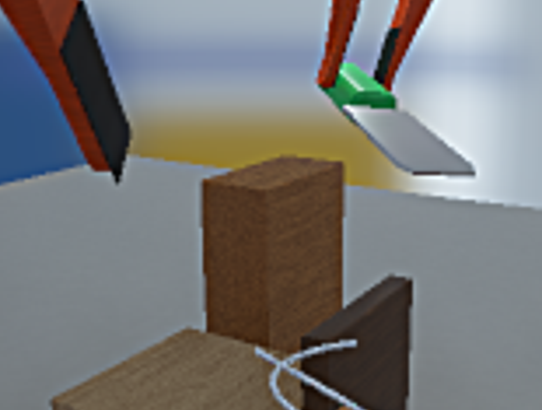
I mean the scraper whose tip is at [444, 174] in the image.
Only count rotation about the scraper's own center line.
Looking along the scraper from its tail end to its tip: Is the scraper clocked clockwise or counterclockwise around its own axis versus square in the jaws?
clockwise

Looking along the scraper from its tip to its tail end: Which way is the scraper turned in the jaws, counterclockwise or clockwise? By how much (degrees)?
counterclockwise, 15.2°
